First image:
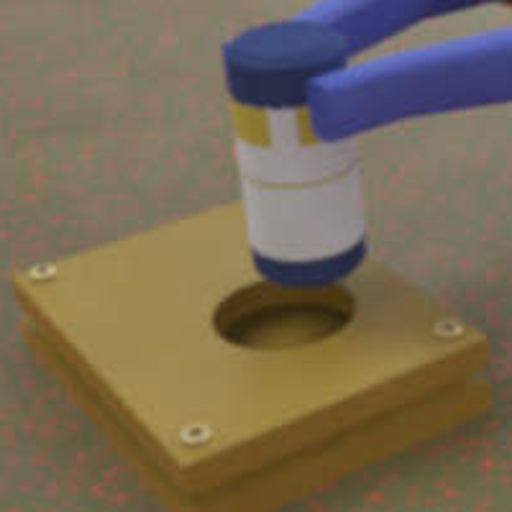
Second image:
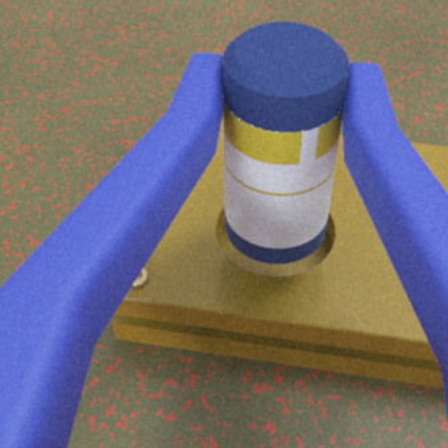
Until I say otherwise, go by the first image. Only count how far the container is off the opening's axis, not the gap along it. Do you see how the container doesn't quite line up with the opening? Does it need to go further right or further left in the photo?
It needs to go further left.
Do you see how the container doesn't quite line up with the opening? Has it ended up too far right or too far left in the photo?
It's ended up too far right.
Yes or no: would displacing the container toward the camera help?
Yes
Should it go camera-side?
Yes.
